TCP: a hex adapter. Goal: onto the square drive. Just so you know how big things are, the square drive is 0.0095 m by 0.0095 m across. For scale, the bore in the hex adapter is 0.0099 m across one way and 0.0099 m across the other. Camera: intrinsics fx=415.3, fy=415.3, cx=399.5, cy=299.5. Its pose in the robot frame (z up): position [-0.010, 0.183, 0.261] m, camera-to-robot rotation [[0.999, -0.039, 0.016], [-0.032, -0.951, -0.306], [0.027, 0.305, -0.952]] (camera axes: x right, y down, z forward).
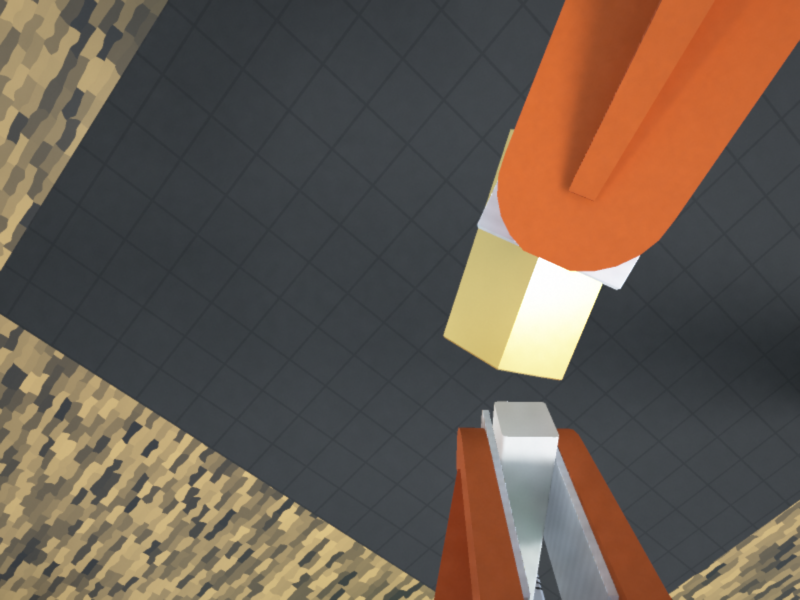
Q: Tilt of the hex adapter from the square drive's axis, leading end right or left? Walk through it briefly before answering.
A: Leading end at (502, 348)
10 mm back along its center line: (523, 292)
If it were straight, that would be at (506, 292)
The difference has a component of 16.0 px right
At about 6.58 px/mm, that's 16.0 / 6.58 = 2.4 mm
Its tail end leans asin(2.4 / 10) = 14° that way, so its leading end points left
Answer: Left
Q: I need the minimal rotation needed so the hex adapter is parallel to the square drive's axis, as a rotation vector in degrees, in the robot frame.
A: [7, -2, 17]
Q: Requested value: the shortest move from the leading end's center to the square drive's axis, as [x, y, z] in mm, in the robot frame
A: [4.9, 0.0, 0.3]
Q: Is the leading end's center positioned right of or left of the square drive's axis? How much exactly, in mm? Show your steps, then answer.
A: Leading end at (502, 348), square drive at (524, 418)
Gap along the axis ≈ 14.3 mm
Pushed straight on, it lands at (496, 418)
Its miss has a component of 27.9 px left
Scale that way ≈ 5.84 px/mm
Offset = 27.9 / 5.84 = 4.8 mm
Answer: Left, 4.8 mm
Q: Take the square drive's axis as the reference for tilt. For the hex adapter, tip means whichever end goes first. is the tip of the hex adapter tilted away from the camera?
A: no
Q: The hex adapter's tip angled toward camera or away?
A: toward
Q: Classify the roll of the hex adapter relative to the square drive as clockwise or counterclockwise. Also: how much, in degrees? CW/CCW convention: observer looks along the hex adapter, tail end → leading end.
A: Clockwise, 16°
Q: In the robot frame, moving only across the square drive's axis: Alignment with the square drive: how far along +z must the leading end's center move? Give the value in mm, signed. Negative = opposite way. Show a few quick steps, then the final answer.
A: Move right ≈ 4.8 mm, along [0.95, -0.03, 0.32]
Move farther from the camera ≈ 1.3 mm, along [0.32, 0.09, -0.94]
z: 4.8 × 0.32 + 1.3 × -0.94 = 0.3 mm
Answer: 0.3
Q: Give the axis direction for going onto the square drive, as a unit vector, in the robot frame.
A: [0.00, -1.00, -0.10]
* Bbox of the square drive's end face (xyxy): [493, 401, 559, 437]
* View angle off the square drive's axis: 52°
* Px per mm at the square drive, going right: 5.9
